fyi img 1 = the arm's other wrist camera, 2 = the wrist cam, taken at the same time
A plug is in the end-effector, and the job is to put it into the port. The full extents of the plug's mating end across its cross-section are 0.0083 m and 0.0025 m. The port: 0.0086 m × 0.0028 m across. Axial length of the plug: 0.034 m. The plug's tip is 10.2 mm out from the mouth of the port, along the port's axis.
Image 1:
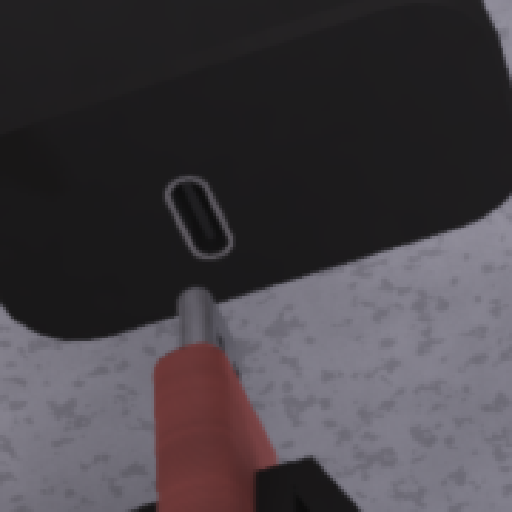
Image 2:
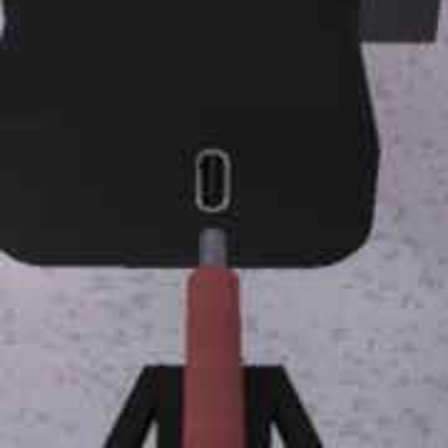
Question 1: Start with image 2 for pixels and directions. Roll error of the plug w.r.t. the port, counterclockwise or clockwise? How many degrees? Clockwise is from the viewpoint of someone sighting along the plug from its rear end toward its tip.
0°

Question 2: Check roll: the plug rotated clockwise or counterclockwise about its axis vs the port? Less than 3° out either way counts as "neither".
neither

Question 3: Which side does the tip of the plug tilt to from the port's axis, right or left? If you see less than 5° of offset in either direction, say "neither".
neither

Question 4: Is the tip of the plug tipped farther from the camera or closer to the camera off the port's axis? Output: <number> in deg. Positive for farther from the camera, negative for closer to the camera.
0

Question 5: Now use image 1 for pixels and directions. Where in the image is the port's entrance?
(199, 218)

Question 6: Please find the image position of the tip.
(208, 323)

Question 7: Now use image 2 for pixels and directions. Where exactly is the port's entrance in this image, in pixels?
(212, 180)

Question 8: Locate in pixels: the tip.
(212, 255)

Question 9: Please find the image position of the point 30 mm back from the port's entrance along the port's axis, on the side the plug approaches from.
(212, 439)

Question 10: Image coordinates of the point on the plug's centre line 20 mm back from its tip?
(213, 442)

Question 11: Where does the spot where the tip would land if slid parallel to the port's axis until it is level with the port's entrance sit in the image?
(212, 181)

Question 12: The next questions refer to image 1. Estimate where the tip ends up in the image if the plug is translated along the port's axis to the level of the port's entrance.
(198, 217)
